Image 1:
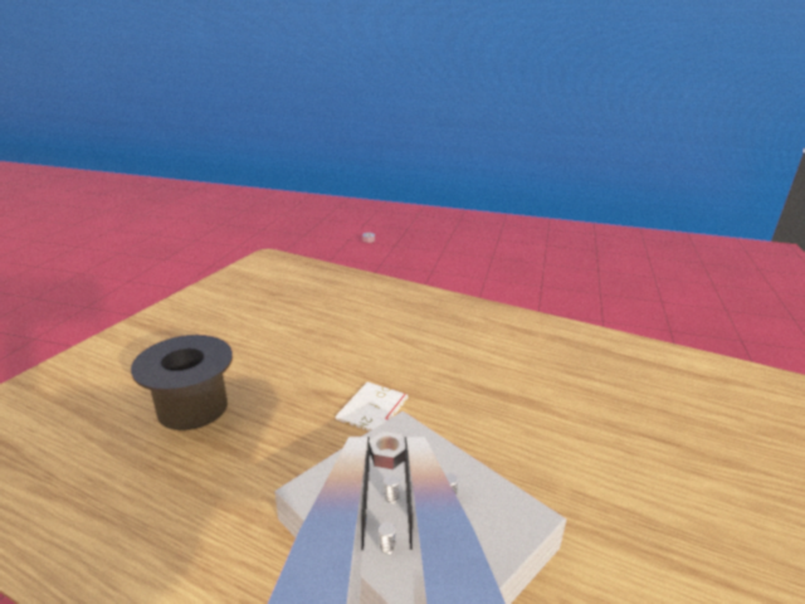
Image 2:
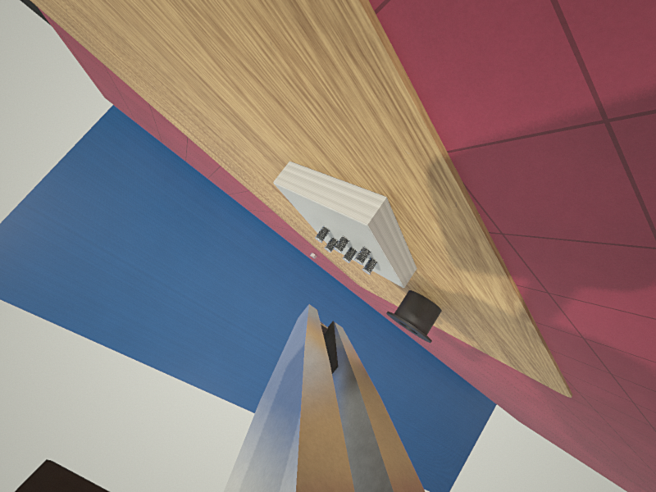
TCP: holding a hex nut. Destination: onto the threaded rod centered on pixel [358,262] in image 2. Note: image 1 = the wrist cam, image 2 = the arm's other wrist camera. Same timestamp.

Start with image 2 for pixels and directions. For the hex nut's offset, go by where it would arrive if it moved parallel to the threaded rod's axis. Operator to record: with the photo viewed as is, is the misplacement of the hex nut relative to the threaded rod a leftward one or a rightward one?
Rightward

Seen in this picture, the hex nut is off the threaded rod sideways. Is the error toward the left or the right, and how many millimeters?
Toward the right, 1.9 mm

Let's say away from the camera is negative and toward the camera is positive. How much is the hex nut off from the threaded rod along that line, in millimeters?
+6.7 mm

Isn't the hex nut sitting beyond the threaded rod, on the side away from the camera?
No
